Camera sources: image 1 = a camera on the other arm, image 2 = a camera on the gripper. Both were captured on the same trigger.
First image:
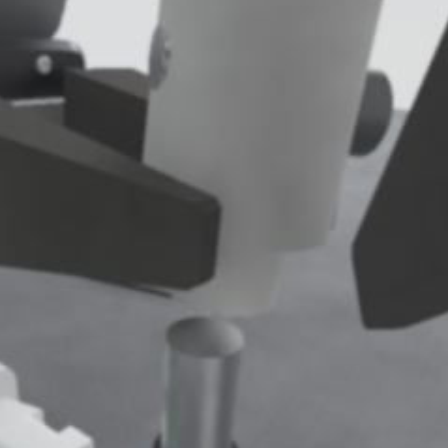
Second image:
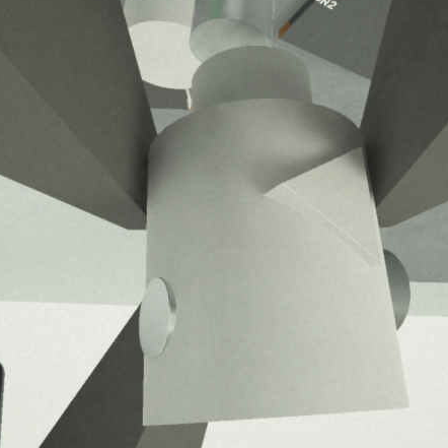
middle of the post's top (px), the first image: (204, 336)
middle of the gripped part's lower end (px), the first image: (220, 294)
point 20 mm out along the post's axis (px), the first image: (209, 258)
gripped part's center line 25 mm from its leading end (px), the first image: (237, 188)
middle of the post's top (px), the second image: (230, 47)
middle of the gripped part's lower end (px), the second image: (250, 83)
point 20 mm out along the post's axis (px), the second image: (222, 126)
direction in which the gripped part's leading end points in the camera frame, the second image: [-0.06, -0.92, 0.40]
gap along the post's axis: 0.009 m
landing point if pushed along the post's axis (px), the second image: (253, 48)
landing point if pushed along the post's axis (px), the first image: (217, 328)
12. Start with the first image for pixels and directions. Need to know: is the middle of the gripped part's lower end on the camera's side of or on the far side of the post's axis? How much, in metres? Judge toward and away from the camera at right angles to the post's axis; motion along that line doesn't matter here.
0.004 m to the far side
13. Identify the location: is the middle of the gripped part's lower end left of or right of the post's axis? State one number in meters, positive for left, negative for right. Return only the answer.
-0.003
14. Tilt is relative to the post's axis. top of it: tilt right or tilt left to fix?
left
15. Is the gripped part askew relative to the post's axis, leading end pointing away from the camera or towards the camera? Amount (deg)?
6° towards
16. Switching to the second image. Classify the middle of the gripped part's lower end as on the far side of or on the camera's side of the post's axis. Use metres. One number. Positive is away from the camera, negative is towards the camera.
0.000
